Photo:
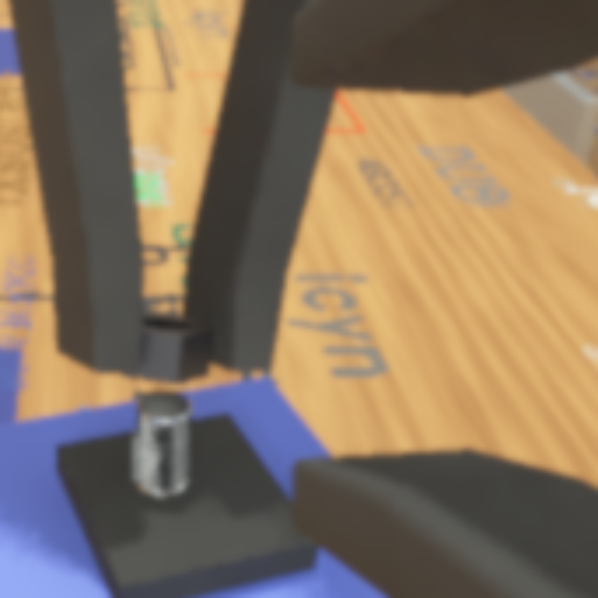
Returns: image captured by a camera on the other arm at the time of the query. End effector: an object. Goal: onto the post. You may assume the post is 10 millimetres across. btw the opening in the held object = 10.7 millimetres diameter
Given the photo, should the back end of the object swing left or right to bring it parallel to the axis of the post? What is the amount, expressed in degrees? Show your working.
Leading end at [156, 370]
10 mm back along its center line: [162, 315]
If it were straight, that would be at [158, 322]
The difference has a component of 2.8 px right
At about 5.78 px/mm, that's 2.8 / 5.78 = 0.5 mm
Its back end leans asin(0.5 / 10) = 3° that way, so its leading end points left
So: Left, 3°
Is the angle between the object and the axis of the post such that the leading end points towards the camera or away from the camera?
Towards
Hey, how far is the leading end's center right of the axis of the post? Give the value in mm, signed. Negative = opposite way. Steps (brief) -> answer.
Leading end at [156, 370], post at [164, 404]
Gap along the axis ≈ 3.7 mm
Pushed straight on, it lands at [155, 388]
Its miss has a component of 9.3 px left
Scale that way ≈ 5.69 px/mm
Offset = 9.3 / 5.69 = 1.6 mm
So: -1.6
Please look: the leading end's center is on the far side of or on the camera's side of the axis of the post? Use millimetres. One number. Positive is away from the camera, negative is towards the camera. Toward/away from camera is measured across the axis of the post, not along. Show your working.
Leading end at [156, 370], post at [164, 404]
Gap along the axis ≈ 3.7 mm
Pushed straight on, it lands at [155, 388]
Its miss has a component of 15.8 px away from the camera
Scale that way ≈ 3.31 px/mm
Offset = 15.8 / 3.31 = 4.8 mm
So: 4.8
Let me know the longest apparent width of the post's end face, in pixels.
55 px
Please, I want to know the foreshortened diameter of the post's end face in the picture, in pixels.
32 px
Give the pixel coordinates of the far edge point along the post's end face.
[165, 388]
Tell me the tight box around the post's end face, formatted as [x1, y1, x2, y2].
[137, 388, 192, 421]
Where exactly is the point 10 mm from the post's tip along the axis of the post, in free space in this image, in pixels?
[166, 356]
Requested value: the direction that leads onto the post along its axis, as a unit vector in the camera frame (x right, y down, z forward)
[-0.02, 0.88, 0.48]
